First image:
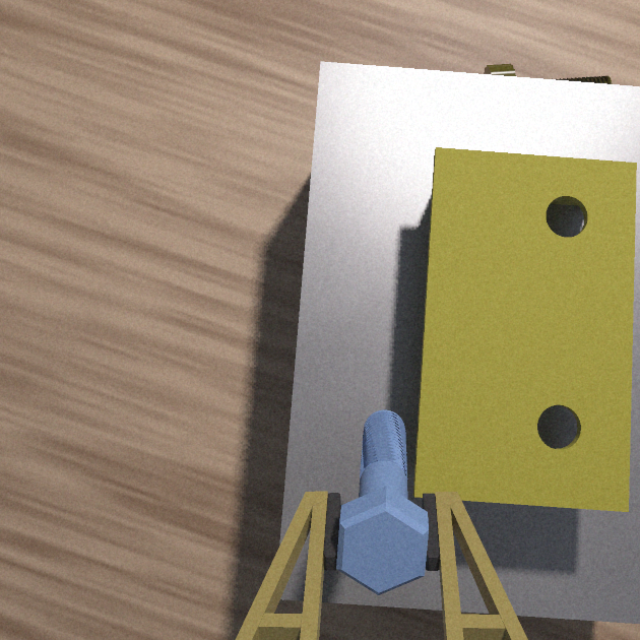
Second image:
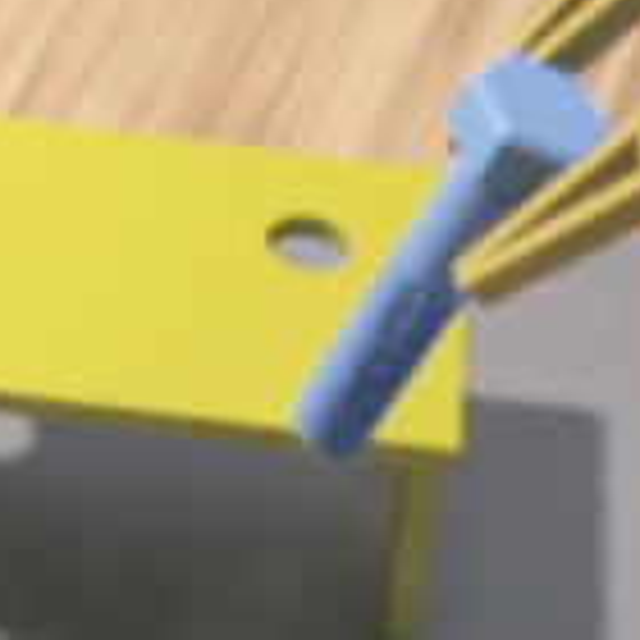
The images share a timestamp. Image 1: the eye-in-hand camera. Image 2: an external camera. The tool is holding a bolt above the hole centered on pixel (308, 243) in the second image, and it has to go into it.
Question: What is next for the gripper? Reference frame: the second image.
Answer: Tilt the bolt's rear end 20.5 degrees left, pivoting on its tip. Shift the bolt 4.8 mm left and 43.2 mm away from the camera. Then push it straight in.
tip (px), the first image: (384,428)
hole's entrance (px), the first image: (559,427)
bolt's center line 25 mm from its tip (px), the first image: (383,476)
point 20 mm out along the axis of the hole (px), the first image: (581,431)
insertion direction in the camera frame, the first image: [-0.03, 0.16, 0.99]
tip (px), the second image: (326,427)
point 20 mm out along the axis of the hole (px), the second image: (324,114)
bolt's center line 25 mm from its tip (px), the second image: (424,281)
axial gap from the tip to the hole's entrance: 8.4 mm
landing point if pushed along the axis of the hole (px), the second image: (319,482)
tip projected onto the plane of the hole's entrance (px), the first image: (382,427)
